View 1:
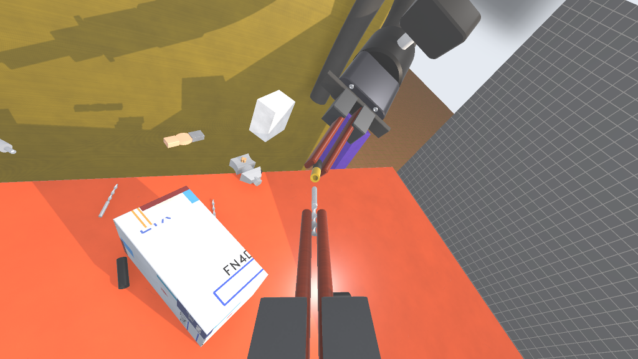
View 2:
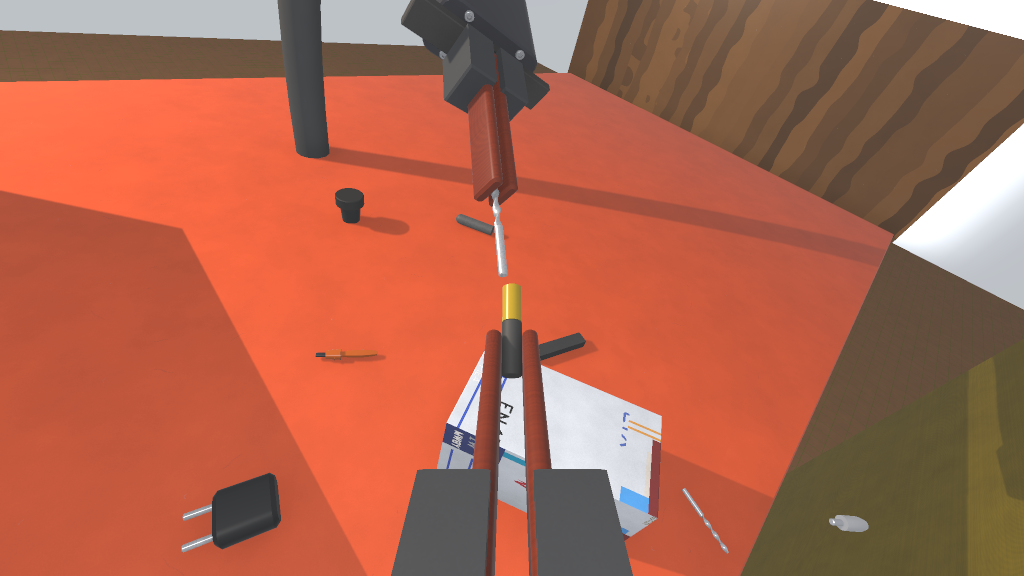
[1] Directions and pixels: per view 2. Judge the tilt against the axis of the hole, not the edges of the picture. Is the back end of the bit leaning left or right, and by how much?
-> Left, 5.5°
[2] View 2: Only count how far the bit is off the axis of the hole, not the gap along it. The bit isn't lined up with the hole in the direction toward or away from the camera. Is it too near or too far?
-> Too far
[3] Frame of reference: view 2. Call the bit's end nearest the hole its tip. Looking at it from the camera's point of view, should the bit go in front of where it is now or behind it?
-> front
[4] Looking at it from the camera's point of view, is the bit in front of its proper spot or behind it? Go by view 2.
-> behind
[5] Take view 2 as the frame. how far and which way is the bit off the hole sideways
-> 3 mm left
